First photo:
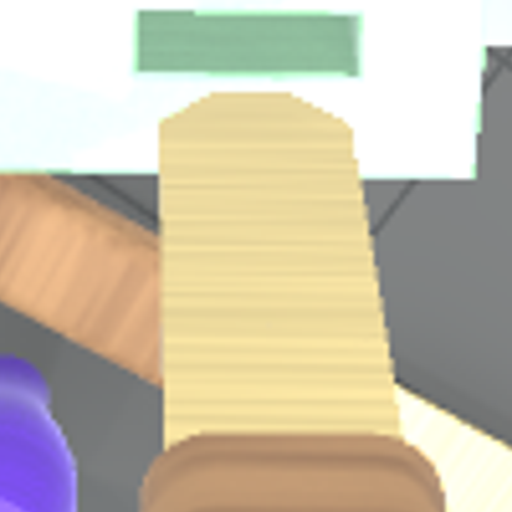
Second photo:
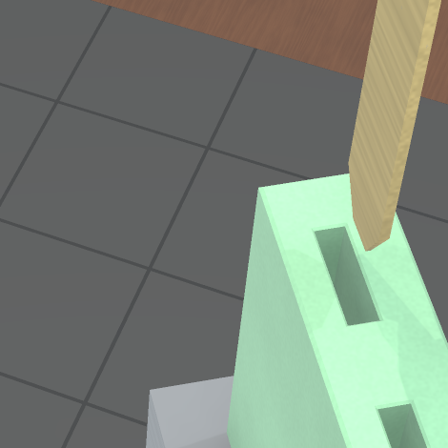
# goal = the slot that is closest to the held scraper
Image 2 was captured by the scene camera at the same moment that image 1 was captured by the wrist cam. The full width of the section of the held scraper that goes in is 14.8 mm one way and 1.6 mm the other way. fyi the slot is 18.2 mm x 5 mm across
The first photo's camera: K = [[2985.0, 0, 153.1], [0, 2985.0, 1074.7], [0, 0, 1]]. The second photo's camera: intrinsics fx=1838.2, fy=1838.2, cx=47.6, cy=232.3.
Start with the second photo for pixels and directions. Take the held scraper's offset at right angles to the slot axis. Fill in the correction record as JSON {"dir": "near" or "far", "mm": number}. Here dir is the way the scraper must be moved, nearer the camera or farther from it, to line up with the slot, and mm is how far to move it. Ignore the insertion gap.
{"dir": "near", "mm": 0.7}
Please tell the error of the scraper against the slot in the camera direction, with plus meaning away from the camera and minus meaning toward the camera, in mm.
+0.7 mm
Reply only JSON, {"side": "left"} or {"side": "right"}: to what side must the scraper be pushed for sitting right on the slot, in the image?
{"side": "left"}
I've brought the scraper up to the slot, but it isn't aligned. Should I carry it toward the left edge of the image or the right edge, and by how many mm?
The left edge, 1.0 mm
